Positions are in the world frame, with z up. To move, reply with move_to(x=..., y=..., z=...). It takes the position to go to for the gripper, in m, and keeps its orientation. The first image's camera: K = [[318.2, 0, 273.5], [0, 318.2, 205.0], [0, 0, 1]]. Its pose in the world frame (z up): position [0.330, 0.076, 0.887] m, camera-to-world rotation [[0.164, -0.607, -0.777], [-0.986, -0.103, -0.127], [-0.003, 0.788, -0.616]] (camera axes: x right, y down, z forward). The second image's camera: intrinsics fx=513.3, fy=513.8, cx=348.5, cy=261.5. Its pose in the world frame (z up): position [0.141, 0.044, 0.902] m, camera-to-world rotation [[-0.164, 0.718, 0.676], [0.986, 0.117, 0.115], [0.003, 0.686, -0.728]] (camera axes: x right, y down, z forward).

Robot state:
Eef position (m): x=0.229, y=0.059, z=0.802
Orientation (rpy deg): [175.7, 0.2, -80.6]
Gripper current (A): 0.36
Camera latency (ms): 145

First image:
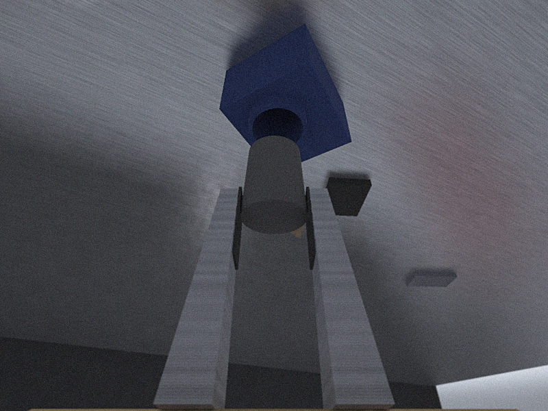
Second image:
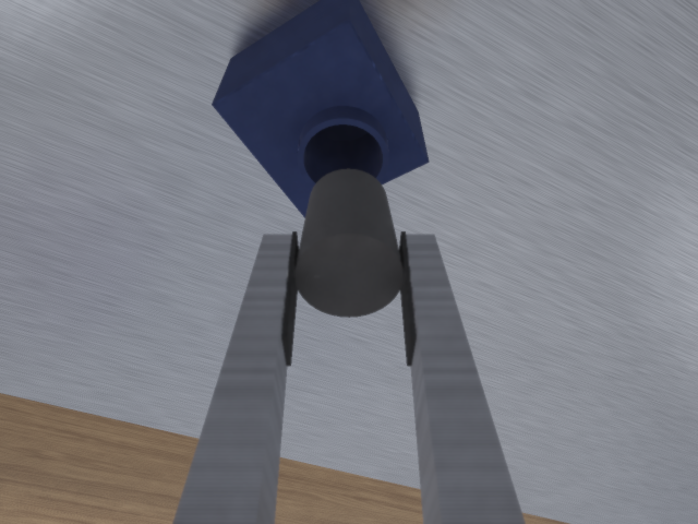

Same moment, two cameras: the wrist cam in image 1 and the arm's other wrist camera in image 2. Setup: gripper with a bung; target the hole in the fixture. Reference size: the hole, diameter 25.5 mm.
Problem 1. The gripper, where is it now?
x=0.229, y=0.059, z=0.802
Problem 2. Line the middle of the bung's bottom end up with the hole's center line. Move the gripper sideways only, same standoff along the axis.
move_to(x=0.227, y=0.057, z=0.802)
